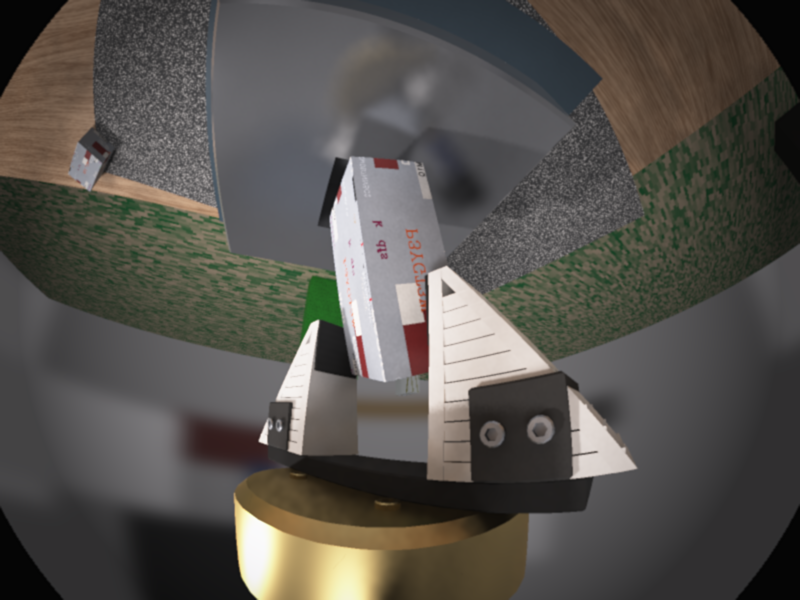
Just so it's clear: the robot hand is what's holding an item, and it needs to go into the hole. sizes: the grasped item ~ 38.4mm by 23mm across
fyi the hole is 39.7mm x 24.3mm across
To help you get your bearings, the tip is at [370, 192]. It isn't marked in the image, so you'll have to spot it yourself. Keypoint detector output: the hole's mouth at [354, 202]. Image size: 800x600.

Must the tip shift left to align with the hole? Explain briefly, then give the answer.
Tip at [370, 192], hole at [354, 202]
Gap along the axis ≈ 7.3 mm
Pushed straight in, it lands at [371, 179]
Its miss has a component of 14.4 px right
Scale that way ≈ 2.58 px/mm
Offset = 14.4 / 2.58 = 5.6 mm
Answer: Yes

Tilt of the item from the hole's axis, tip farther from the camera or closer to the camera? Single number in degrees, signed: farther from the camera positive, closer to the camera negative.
-15

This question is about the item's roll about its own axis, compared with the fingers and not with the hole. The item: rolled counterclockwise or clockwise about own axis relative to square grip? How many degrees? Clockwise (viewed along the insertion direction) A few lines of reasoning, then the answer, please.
Across its tip, its midline runs from [338, 191] to [399, 193]
Square in the fingers, that would run from [345, 182] to [391, 200]
So it's rolled about 29° counterclockwise
Answer: 29° counterclockwise

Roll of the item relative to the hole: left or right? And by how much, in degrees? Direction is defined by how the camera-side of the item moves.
2° left

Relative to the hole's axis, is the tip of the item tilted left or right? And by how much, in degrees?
13° left

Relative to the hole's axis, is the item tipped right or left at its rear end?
Right

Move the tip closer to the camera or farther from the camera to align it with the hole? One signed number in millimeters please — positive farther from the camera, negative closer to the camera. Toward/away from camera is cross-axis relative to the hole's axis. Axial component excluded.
13.0

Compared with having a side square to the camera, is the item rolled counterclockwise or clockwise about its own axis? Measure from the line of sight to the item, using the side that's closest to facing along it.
Clockwise

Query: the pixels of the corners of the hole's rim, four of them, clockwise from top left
[335, 156], [400, 174], [368, 236], [317, 225]

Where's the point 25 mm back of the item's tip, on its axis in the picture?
[380, 257]

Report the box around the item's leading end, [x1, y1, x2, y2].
[329, 156, 422, 217]

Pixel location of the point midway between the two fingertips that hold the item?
[384, 310]

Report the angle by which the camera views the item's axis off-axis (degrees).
59

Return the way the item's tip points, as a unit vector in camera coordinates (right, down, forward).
[-0.17, -0.98, 0.14]

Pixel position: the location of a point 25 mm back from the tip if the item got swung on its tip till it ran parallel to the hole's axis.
[365, 247]
